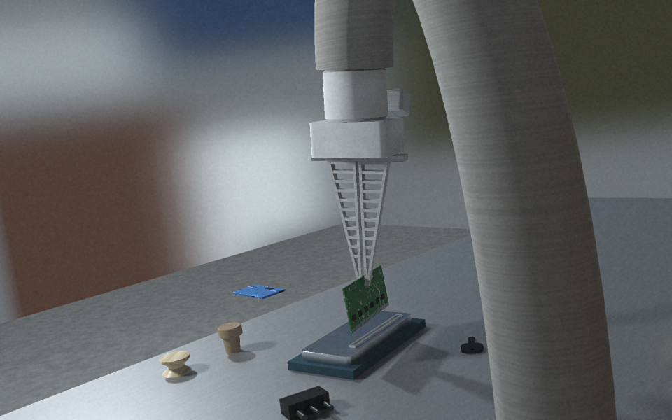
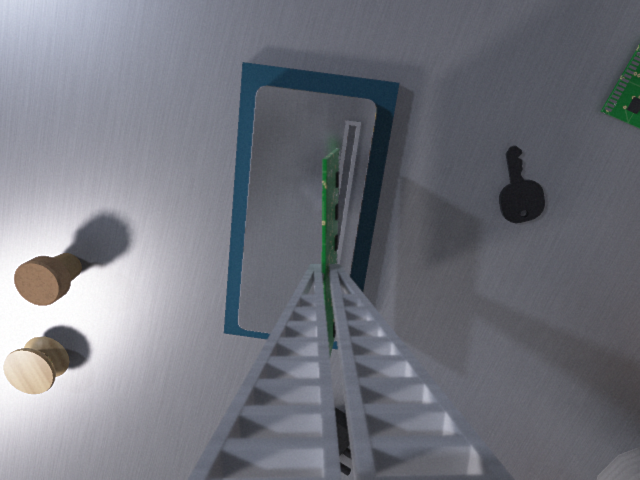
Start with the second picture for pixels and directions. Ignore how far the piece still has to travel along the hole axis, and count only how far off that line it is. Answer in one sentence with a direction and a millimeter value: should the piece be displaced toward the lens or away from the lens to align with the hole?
It should be displaced 9 mm toward the lens.
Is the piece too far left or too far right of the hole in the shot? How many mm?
Left, 1 mm
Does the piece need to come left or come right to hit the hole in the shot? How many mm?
Right, 1 mm
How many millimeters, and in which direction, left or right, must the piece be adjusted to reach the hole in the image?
1 mm, right
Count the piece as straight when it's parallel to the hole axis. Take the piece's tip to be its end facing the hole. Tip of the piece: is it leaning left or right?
Right.
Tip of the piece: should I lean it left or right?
Left.
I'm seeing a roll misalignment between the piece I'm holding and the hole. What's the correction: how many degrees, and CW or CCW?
7° CW
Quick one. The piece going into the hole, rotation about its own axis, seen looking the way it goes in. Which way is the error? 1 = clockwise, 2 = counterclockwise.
2
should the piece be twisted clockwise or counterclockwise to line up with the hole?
clockwise
